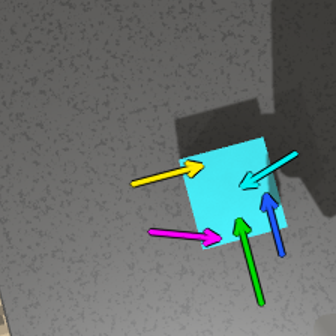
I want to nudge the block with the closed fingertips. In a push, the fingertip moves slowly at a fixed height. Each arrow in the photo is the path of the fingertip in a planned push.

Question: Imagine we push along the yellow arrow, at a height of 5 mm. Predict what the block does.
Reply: It slides, and turns clockwise by about 40° (seen from above).

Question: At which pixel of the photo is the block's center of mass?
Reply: (231, 192)

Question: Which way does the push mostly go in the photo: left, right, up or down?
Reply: right

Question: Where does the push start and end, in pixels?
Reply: From (133, 184) to (200, 166)
